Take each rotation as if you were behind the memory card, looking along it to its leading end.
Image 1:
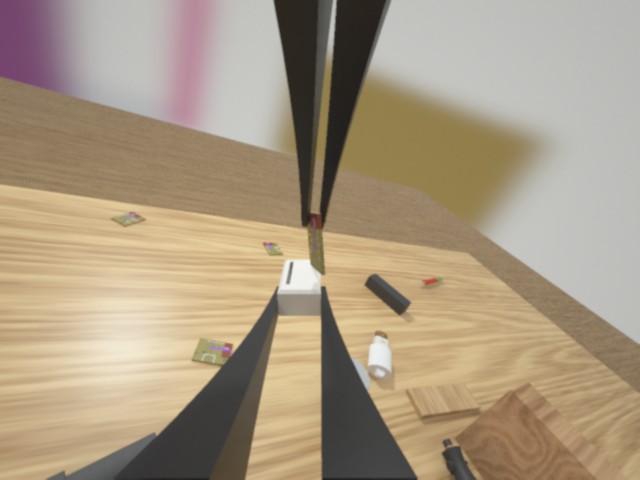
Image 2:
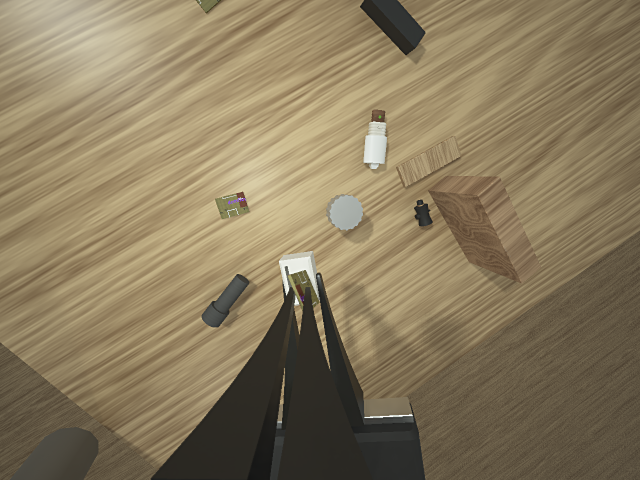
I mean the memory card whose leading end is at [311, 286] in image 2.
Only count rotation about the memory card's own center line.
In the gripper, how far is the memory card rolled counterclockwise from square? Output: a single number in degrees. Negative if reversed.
25
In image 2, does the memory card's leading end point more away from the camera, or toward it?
away
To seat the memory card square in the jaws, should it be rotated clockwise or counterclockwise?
clockwise
